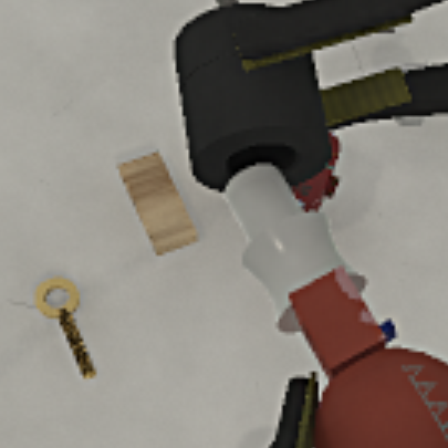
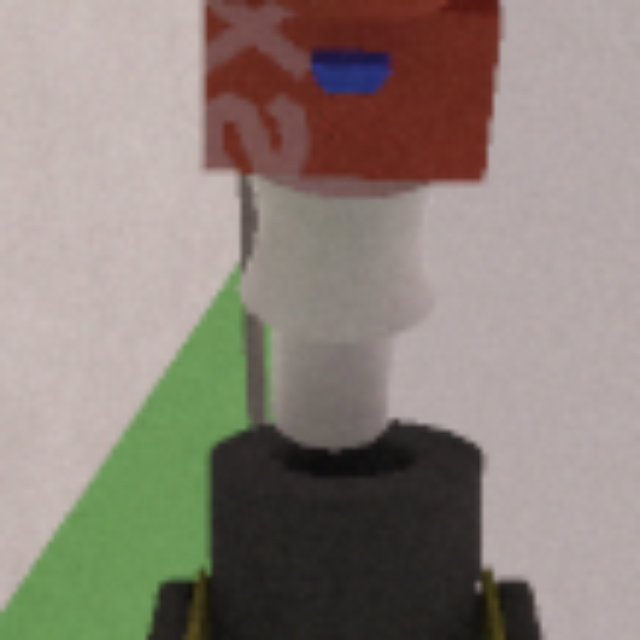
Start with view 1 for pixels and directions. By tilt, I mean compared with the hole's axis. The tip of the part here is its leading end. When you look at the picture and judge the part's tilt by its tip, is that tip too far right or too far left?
The tip is too far left.

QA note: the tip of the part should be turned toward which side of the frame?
Right

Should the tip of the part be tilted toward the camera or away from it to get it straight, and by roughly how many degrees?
Toward the camera, 4°

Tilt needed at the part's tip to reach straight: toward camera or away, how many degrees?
Toward, 4°

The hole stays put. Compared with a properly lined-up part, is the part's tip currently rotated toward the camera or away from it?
The tip is rotated 4° away from the camera.

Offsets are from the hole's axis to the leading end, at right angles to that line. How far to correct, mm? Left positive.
-3 mm

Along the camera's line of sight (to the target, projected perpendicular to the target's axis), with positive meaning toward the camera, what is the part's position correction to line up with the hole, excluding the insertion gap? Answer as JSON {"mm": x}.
{"mm": 2}

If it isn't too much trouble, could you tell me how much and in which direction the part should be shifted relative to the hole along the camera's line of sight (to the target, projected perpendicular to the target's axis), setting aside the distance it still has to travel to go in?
2 mm toward the camera
